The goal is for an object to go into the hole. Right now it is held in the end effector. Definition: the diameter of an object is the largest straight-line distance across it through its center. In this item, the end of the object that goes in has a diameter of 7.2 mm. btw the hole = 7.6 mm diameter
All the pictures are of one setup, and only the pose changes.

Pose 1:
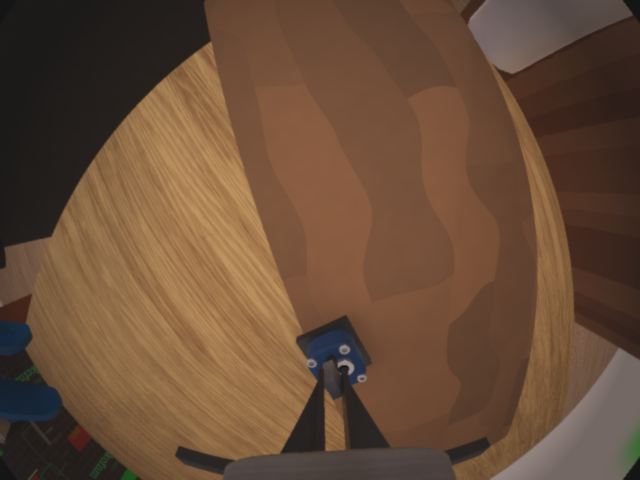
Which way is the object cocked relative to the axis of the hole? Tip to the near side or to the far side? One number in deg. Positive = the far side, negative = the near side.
10.1
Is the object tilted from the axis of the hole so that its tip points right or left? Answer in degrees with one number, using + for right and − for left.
0.3
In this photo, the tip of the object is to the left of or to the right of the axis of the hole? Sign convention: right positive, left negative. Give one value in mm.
-7
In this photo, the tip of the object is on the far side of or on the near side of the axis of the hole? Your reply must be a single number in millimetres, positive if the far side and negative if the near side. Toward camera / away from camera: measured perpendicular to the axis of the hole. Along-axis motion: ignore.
-10

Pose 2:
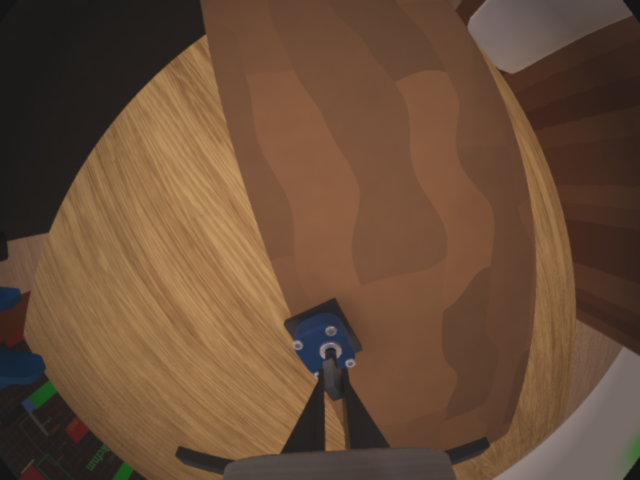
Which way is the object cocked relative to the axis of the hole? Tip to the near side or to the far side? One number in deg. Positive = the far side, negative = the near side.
0.1
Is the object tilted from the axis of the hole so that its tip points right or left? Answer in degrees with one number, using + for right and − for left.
-0.1
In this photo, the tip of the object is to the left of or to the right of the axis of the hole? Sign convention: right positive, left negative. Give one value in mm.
0
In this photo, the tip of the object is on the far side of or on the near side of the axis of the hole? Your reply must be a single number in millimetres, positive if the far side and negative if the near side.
0

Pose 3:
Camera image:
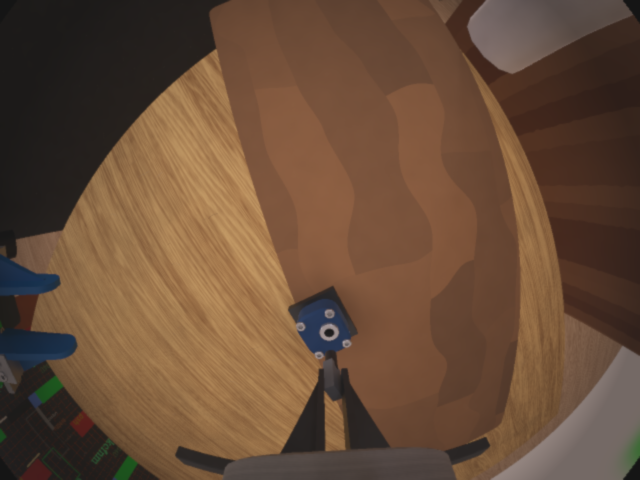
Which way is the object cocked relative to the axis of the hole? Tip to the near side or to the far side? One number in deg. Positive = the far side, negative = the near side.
0.0
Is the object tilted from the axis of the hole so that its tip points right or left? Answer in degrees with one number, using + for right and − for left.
0.0
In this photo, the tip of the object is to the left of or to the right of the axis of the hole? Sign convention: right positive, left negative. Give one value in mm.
0
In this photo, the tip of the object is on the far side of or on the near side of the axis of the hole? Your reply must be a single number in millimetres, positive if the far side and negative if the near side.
0

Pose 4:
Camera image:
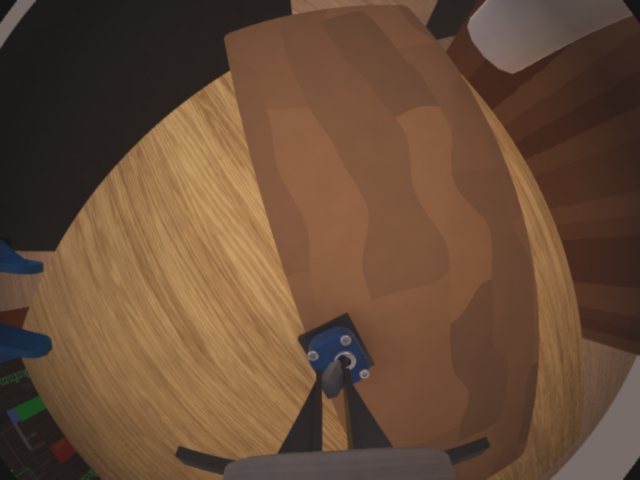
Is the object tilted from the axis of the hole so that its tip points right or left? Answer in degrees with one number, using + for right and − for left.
16.7
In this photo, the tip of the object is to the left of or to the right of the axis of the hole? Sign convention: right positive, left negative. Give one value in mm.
-1
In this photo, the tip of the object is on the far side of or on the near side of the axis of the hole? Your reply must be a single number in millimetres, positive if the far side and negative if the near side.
-3

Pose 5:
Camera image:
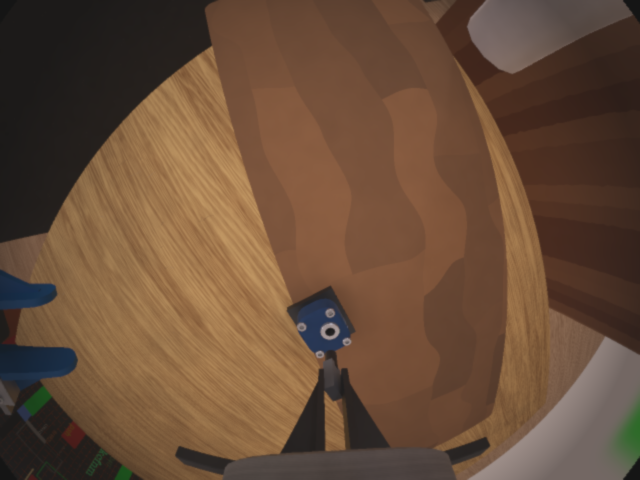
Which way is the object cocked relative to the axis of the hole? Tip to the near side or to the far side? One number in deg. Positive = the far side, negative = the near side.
1.2
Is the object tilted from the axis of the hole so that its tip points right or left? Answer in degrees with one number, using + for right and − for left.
4.8
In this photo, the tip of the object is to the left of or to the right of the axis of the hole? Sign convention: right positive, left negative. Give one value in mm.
-3
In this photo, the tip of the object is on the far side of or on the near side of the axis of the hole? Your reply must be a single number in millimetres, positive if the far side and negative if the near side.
-2

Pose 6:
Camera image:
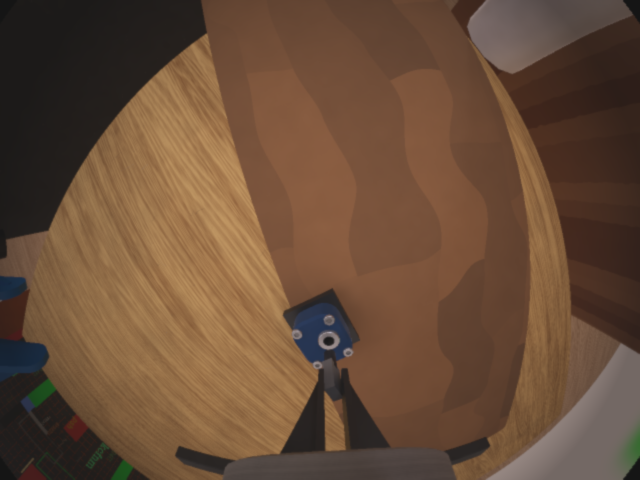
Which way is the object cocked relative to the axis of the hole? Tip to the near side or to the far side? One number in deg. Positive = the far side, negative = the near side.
-0.8
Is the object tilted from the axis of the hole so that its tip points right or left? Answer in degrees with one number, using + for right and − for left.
-1.0
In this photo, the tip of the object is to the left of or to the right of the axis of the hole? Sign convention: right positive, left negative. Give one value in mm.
0
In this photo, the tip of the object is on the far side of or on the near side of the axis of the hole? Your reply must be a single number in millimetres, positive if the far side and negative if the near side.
4
